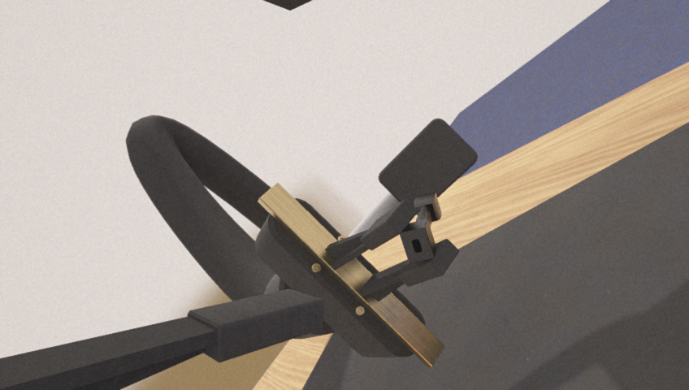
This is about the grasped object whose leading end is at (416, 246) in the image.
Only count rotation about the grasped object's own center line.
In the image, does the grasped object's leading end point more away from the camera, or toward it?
Toward
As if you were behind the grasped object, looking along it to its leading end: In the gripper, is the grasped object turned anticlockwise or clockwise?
Anticlockwise
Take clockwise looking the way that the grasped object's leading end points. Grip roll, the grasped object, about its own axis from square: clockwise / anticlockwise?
Anticlockwise
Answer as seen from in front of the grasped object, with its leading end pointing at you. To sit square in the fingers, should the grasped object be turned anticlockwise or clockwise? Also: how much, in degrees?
28.0° anticlockwise
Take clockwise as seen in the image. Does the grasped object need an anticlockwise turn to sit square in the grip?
Yes
